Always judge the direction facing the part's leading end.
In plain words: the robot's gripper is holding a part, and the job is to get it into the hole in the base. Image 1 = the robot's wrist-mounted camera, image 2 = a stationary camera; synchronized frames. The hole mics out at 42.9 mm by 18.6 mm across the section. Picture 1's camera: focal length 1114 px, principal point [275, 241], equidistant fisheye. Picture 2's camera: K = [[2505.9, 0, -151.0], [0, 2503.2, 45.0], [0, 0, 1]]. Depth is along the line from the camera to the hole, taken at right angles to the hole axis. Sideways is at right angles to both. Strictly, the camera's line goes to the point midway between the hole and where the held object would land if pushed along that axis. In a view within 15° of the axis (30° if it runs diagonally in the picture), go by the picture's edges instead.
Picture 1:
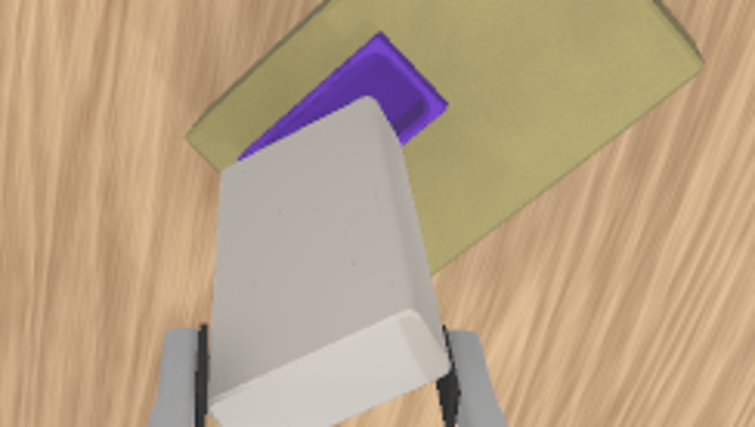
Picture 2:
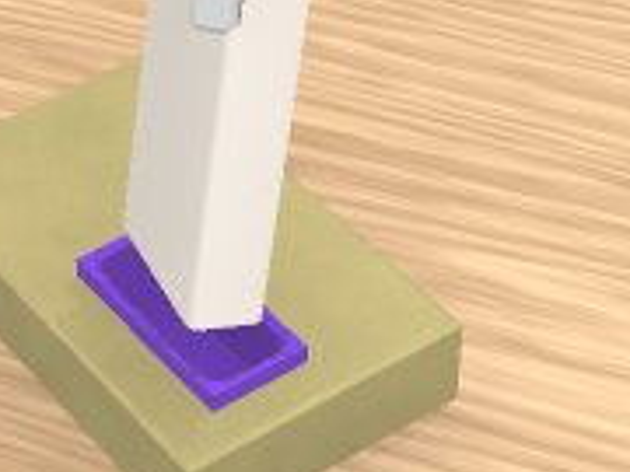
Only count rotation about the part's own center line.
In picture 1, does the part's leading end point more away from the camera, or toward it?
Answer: Away
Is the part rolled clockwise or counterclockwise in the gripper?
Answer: Clockwise
